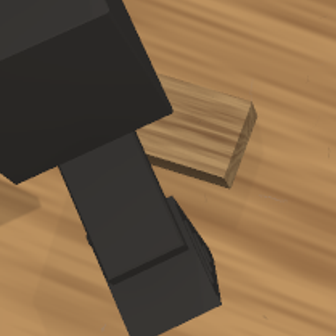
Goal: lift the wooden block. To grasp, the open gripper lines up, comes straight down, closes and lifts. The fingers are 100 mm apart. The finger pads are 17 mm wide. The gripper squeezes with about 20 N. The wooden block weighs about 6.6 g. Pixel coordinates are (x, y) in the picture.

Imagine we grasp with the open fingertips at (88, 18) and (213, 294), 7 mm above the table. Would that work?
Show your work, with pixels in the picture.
Way in: clear.
The fingers overlap it by 7 mm from their tips.
They meet a corner or a slope.
That's too steep for friction to hold.
Answer: No
